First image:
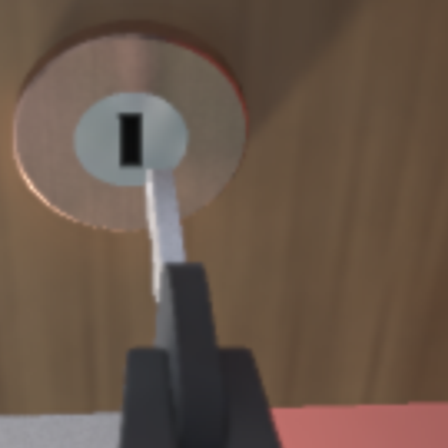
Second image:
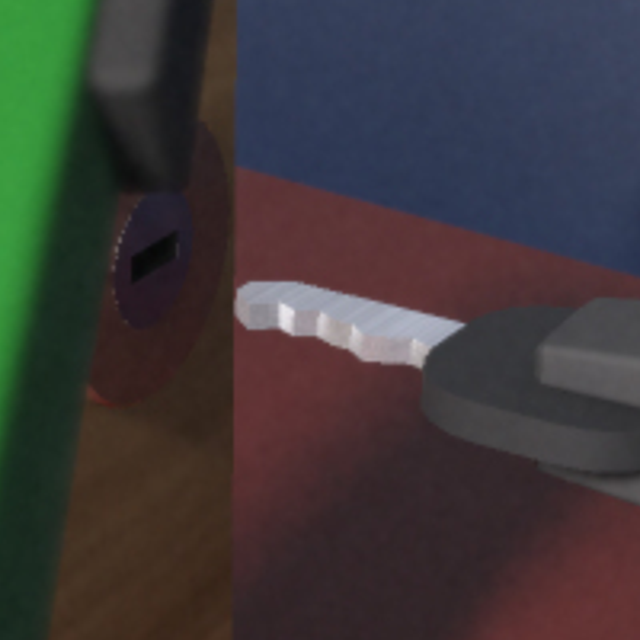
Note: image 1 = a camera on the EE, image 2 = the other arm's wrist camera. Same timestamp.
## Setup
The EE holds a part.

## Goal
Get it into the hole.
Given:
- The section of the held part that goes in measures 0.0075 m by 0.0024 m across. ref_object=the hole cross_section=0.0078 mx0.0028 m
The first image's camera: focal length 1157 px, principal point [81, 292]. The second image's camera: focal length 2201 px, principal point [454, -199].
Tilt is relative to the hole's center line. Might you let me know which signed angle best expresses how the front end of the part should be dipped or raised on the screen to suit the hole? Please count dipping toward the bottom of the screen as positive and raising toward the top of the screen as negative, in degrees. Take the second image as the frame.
+1.7°
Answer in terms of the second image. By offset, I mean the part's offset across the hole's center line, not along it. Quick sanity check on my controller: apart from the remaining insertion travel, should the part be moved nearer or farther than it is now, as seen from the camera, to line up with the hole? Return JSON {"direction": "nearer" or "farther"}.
{"direction": "nearer"}
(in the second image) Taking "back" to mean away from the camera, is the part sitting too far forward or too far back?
too far back
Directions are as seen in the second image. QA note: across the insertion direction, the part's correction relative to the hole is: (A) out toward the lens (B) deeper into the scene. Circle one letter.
A
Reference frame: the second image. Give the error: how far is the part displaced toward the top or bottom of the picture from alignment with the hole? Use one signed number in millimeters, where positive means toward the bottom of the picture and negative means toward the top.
+2.0 mm
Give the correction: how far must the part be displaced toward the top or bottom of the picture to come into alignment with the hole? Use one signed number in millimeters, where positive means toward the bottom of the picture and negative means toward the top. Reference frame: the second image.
-2.0 mm
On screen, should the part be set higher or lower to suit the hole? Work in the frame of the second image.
higher
